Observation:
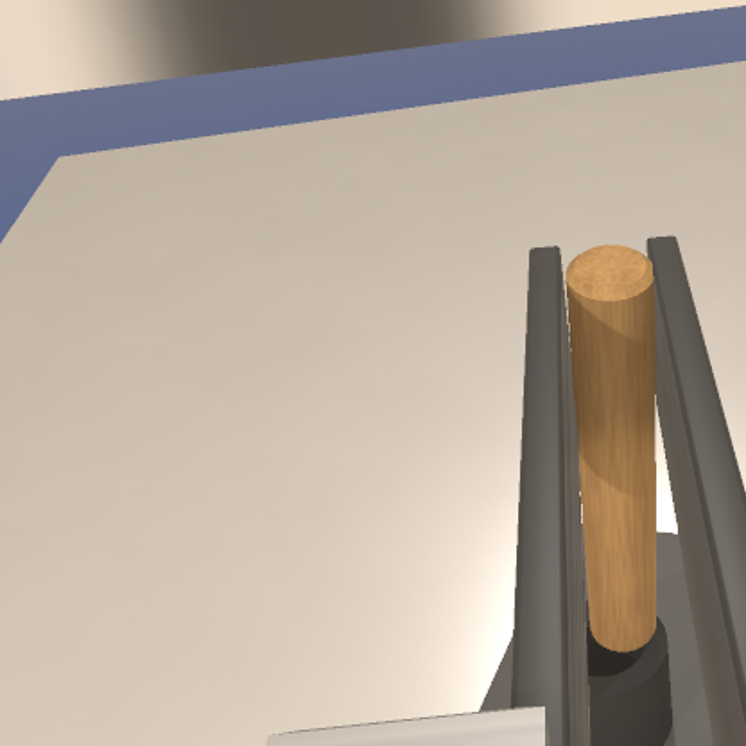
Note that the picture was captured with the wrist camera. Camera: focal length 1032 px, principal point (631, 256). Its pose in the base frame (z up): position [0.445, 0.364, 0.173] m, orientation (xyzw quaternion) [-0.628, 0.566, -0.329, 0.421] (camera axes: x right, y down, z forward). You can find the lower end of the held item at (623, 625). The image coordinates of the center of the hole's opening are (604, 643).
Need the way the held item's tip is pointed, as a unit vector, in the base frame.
[0.19, 0.07, -0.98]

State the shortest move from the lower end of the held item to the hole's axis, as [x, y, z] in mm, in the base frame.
[-1.6, 2.3, 0.0]

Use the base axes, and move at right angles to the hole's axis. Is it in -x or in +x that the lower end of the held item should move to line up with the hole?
-x

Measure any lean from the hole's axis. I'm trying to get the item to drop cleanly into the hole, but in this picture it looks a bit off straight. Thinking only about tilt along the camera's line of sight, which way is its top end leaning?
Toward the camera

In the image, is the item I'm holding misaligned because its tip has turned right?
No

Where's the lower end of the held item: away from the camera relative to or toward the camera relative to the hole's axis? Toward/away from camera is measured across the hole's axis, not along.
Away

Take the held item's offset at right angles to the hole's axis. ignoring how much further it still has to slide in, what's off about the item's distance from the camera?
it's too far

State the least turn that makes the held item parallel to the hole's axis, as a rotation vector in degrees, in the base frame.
[-4, 11, 0]
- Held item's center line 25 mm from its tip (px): (618, 494)
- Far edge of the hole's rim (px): (601, 618)
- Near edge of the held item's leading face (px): (625, 649)
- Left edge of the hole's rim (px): (569, 647)
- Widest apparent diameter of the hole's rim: 69 px
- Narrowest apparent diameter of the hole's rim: 53 px
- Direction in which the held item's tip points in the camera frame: [0.02, 0.80, 0.60]
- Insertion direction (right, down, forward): [0.06, 0.90, 0.43]
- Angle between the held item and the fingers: 79°
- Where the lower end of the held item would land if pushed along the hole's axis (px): (624, 635)
